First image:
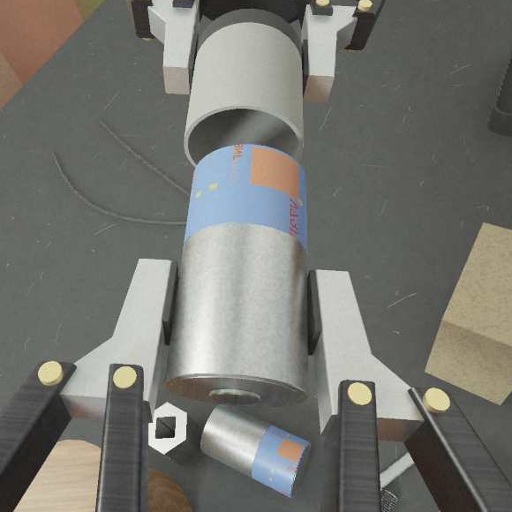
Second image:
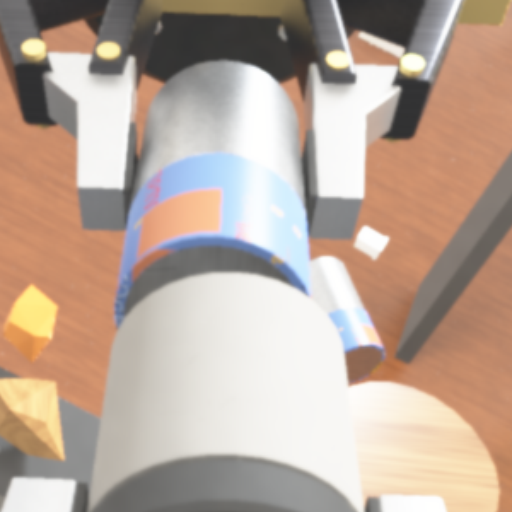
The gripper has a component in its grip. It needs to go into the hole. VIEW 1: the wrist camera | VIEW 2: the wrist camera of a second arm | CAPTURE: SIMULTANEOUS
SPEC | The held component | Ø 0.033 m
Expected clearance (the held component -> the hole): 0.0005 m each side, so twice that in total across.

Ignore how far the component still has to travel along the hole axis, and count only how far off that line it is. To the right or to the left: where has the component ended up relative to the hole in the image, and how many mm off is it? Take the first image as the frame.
To the right, 2 mm
